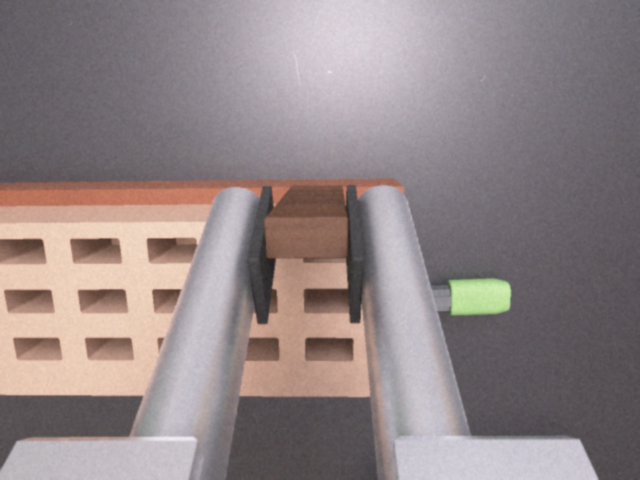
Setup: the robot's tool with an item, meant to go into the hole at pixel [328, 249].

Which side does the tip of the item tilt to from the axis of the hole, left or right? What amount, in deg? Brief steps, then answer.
Tip at (316, 198)
50 mm back along its center line: (308, 230)
If it were straight, that would be at (308, 230)
The difference has a component of 0.0 px left
At about 4.4 px/mm, that's 0.0 / 4.4 = 0.0 mm
Its rear end leans asin(0.0 / 50) = 0° that way
Answer: 0 degrees
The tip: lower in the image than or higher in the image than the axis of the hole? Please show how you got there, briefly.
Tip at (316, 198), hole at (328, 249)
Gap along the axis ≈ 4.0 mm
Pushed straight in, it lands at (317, 196)
Its miss has a component of 52.9 px up in the image
Scale that way ≈ 2.8 px/mm
Offset = 52.9 / 2.8 = 18.9 mm
Answer: Higher
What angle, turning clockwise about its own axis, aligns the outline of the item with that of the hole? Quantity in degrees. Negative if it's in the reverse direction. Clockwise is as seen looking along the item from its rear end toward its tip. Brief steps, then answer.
Across its tip, its midline runs from (290, 198) to (342, 198)
Matched to the hole, that would run from (290, 198) to (342, 198)
So it's rolled about 0°
Answer: 0
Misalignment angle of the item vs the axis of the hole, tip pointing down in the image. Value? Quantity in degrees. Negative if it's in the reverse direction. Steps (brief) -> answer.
Tip at (316, 198)
50 mm back along its center line: (308, 230)
If it were straight, that would be at (308, 230)
The difference has a component of 0.0 px down in the image
At about 4.31 px/mm, that's 0.0 / 4.31 = 0.0 mm
Its rear end leans asin(0.0 / 50) = 0° that way
Answer: 0
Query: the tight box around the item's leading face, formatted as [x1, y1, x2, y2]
[290, 185, 343, 211]
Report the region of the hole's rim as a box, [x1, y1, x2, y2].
[302, 236, 354, 263]
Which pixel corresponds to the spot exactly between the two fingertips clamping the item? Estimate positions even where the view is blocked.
(310, 216)
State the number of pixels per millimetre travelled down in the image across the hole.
2.7
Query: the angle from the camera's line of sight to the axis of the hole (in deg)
15
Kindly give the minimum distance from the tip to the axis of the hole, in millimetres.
19.3
